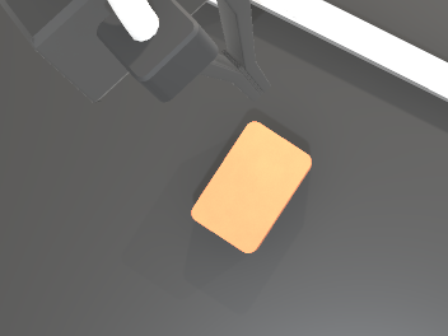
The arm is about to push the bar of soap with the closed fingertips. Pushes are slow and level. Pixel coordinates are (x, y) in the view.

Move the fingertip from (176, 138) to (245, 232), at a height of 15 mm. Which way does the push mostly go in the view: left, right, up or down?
down

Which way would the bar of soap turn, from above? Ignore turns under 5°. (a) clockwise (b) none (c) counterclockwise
c
